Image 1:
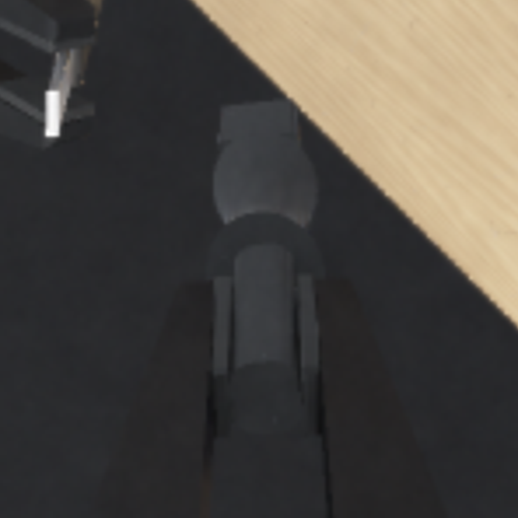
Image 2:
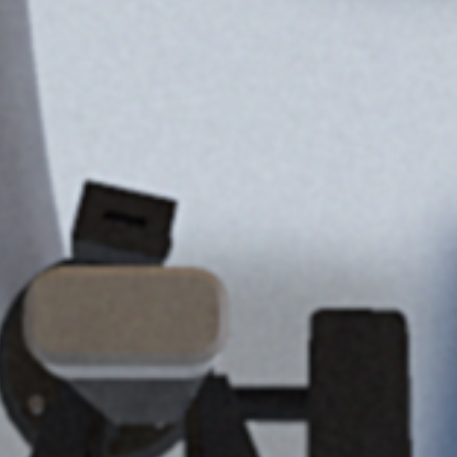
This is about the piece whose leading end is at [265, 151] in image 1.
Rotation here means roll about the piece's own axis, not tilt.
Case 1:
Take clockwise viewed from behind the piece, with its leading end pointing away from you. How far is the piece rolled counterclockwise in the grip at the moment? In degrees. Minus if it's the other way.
6

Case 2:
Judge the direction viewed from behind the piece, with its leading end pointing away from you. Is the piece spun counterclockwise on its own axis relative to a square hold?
Yes

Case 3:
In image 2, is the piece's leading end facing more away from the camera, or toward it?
Toward

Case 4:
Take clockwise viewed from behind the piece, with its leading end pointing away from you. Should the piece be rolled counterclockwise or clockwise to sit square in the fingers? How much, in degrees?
Clockwise, 6°

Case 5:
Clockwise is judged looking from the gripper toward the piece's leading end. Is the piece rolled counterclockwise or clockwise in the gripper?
Counterclockwise
